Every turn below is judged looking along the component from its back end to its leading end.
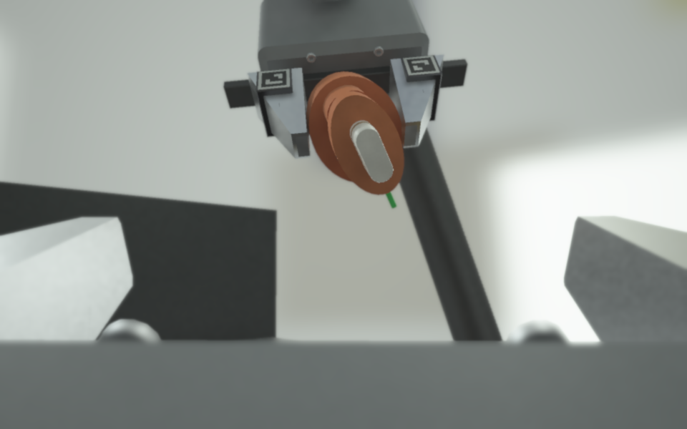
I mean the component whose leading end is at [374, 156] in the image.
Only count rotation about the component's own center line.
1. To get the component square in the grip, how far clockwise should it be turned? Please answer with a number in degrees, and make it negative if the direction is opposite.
-20
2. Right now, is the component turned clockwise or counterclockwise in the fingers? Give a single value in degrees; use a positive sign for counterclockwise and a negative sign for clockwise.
-20
